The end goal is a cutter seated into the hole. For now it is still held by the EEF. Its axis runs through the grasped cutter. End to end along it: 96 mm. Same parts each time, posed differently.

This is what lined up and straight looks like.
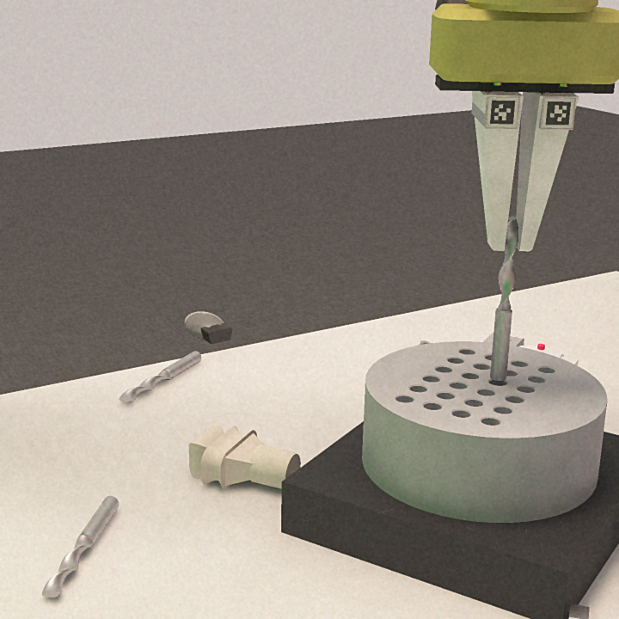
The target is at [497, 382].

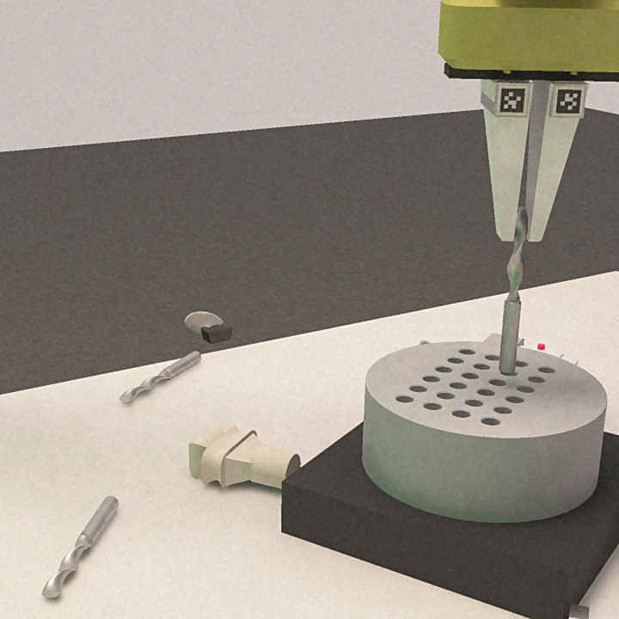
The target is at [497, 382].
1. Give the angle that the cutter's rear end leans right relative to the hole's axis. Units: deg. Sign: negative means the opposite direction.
0
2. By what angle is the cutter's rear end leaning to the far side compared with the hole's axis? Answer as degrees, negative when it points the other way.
0
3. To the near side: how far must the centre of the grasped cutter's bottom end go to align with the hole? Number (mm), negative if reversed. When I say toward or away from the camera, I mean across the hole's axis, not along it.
-3.2
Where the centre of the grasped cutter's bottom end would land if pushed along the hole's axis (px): [505, 384]
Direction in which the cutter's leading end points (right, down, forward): [-0.02, 0.94, 0.34]
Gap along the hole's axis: 8.6 mm

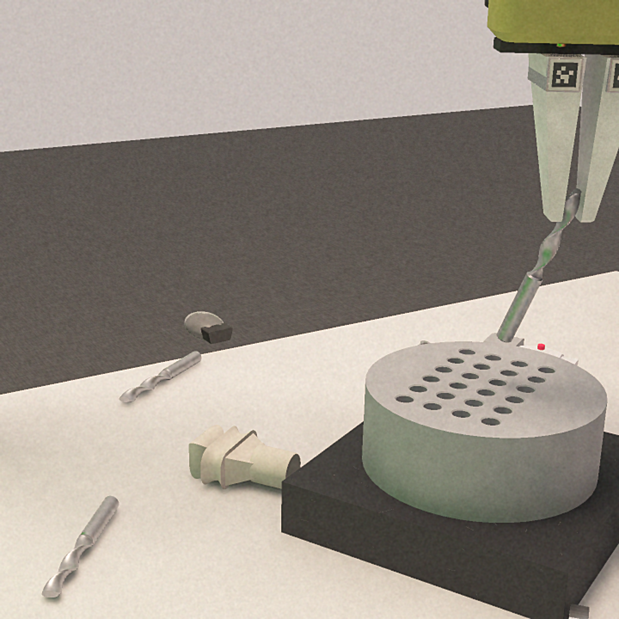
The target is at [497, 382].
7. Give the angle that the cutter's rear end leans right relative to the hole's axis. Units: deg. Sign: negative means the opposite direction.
19
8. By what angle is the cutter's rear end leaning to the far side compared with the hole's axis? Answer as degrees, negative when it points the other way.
-6
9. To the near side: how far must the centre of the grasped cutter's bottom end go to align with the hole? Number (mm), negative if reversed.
-4.3
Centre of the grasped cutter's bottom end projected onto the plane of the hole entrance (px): [499, 385]
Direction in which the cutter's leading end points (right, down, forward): [-0.32, 0.82, 0.47]
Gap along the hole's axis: 28.6 mm

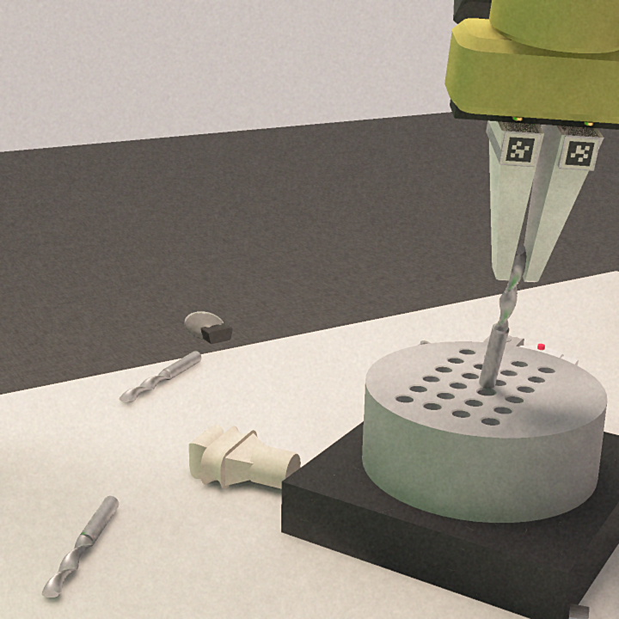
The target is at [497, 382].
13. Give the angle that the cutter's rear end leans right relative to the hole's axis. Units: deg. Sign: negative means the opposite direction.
7
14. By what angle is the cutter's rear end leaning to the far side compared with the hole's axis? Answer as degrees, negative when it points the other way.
-19
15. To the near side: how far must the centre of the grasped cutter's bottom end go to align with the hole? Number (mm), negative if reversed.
-8.2
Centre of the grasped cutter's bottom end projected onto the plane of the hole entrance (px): [486, 386]
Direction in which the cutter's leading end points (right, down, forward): [-0.08, 0.77, 0.64]
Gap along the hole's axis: 1.5 mm

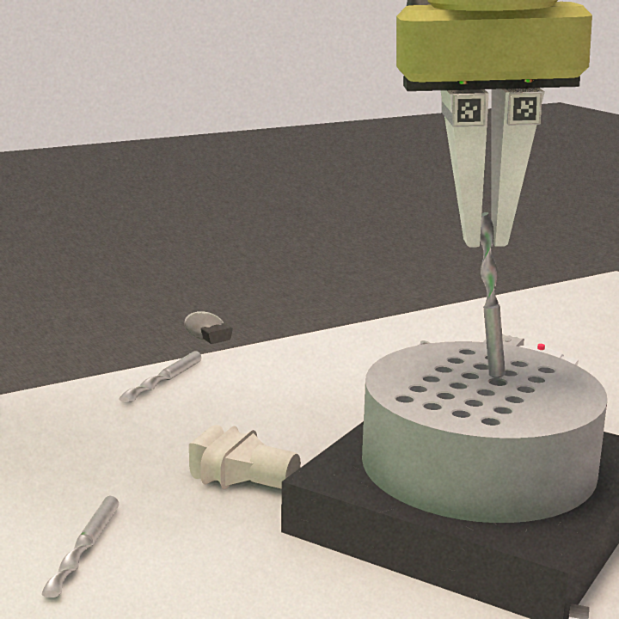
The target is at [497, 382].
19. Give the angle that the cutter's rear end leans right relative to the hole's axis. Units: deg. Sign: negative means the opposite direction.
-9
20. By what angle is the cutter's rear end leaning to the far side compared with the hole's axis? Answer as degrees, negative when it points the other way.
1
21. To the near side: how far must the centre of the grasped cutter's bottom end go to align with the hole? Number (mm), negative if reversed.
2.3
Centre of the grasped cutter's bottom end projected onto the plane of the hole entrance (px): [496, 380]
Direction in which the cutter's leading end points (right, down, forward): [0.12, 0.95, 0.28]
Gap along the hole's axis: 3.1 mm

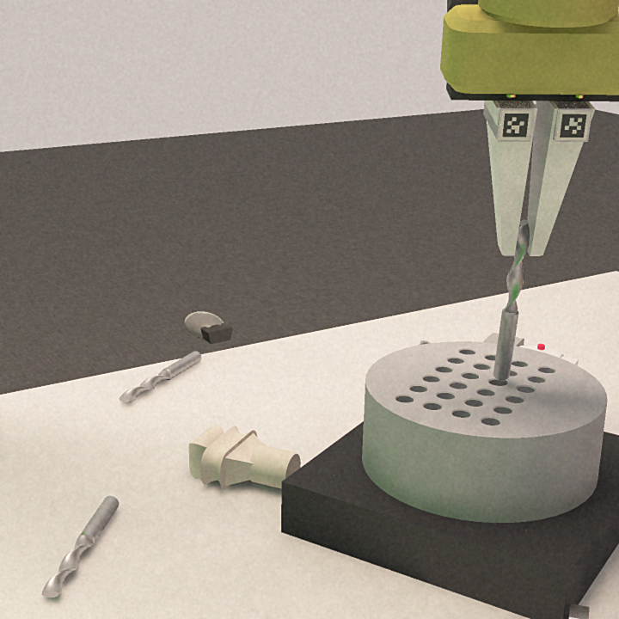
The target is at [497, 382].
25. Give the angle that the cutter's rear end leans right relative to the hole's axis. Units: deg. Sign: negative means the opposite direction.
3
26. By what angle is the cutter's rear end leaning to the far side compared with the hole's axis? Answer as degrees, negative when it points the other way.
-6
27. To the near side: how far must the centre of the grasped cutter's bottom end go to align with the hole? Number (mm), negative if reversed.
0.4
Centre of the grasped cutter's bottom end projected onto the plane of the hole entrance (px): [500, 381]
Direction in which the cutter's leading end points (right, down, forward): [-0.05, 0.89, 0.44]
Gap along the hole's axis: 3.3 mm

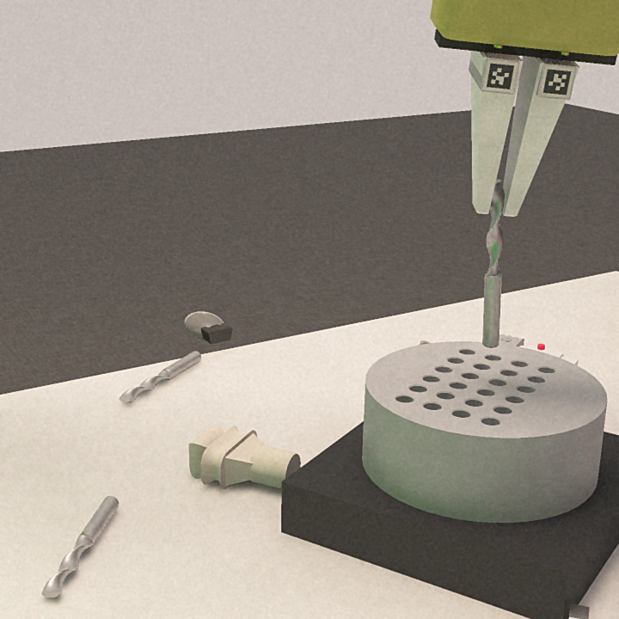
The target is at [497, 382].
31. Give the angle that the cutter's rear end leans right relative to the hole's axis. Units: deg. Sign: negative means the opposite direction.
-2
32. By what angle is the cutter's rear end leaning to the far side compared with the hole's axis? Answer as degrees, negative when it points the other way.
0
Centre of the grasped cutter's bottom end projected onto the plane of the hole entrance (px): [487, 381]
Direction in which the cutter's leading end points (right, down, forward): [0.02, 0.94, 0.34]
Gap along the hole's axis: 22.5 mm

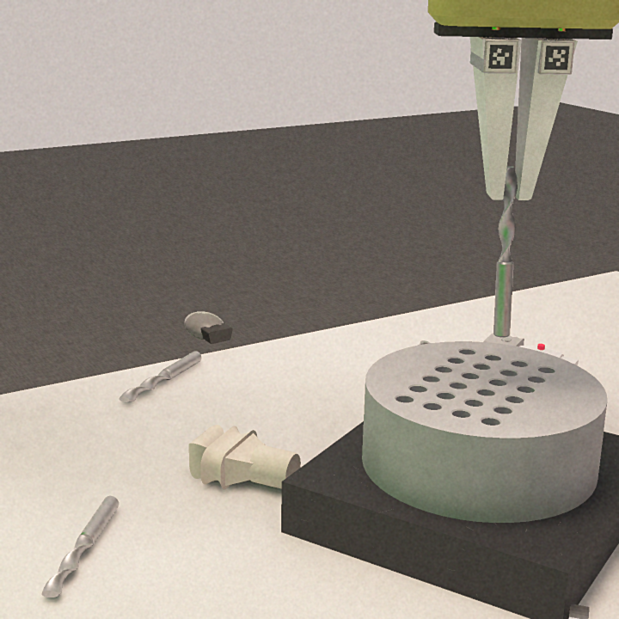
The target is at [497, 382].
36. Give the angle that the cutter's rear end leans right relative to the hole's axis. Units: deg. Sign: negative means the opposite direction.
-2
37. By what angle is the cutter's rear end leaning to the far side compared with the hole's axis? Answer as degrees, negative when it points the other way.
6
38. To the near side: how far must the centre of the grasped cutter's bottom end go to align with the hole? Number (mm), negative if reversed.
0.1
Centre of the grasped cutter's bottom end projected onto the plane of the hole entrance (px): [497, 381]
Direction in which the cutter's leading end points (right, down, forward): [-0.01, 0.97, 0.22]
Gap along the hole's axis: 28.6 mm
